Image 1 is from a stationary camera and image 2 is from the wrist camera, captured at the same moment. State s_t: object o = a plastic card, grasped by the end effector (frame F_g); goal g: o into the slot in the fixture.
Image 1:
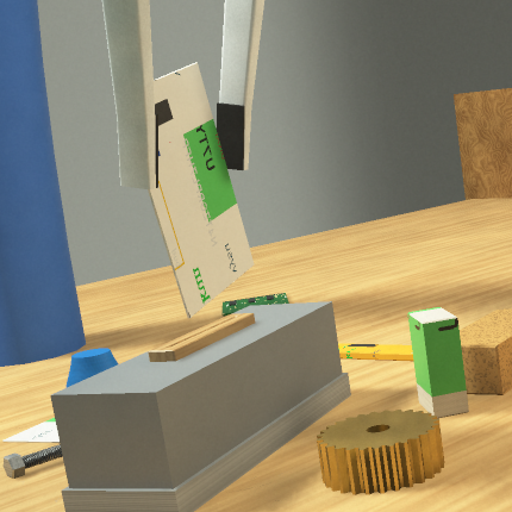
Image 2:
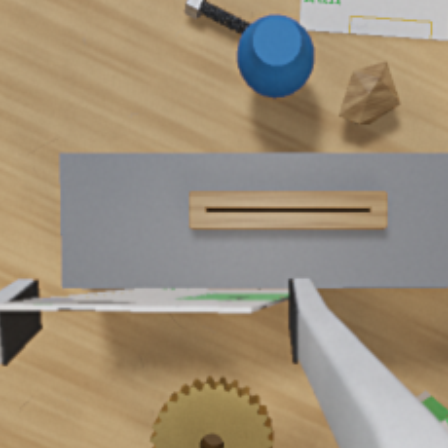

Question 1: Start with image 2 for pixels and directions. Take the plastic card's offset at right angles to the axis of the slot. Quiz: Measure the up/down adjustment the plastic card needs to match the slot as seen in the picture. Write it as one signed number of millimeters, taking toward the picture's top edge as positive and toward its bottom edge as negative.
+25.3 mm

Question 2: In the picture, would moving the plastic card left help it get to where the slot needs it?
No

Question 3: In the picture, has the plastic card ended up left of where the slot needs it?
Yes

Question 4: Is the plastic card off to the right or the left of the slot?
It's off to the left.

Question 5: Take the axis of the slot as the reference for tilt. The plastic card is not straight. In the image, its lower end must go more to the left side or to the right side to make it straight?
left
